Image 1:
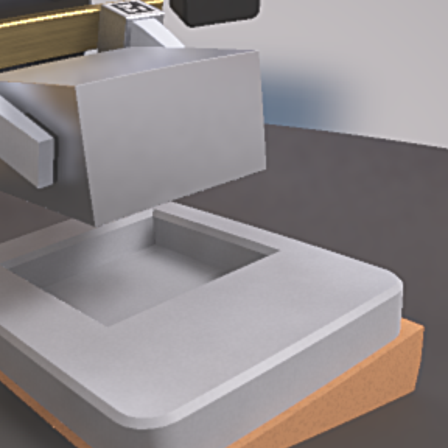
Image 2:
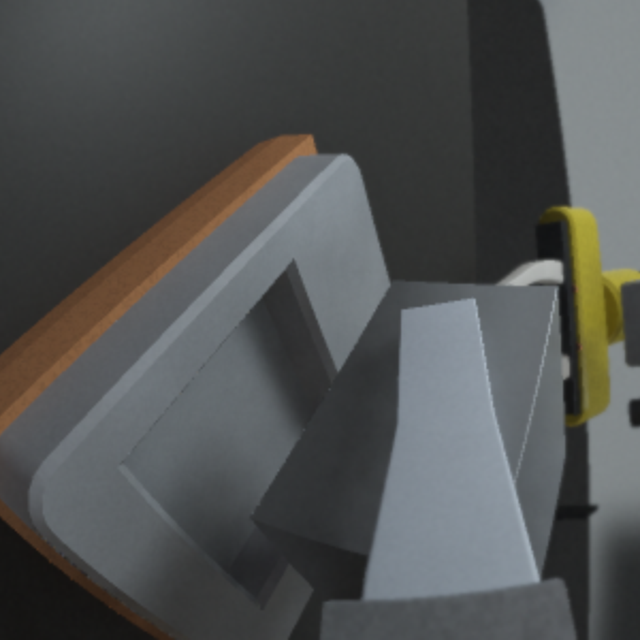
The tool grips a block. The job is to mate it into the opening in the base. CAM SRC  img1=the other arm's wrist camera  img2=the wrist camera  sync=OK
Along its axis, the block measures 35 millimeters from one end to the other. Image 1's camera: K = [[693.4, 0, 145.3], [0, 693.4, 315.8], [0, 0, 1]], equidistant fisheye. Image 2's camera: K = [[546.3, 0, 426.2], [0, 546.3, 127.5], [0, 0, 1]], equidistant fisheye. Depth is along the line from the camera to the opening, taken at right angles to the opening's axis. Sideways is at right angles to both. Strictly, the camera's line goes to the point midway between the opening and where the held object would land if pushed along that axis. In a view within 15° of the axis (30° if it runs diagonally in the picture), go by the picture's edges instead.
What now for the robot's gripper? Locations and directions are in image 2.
It's lined up and straight, so push it straight in.
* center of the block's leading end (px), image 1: (124, 177)
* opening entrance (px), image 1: (134, 256)
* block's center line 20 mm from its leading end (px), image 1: (116, 112)
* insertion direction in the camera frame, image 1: [0.11, 0.88, 0.46]
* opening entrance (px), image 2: (272, 446)
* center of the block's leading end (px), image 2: (373, 471)
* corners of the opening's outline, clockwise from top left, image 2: (292, 269), (357, 428), (263, 601), (130, 466)
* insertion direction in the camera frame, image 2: [-0.94, 0.05, 0.35]
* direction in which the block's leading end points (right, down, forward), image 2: [-0.94, 0.05, 0.35]
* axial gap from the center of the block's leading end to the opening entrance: 25.6 mm
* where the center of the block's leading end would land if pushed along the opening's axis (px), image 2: (272, 446)
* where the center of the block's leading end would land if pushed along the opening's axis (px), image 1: (134, 256)
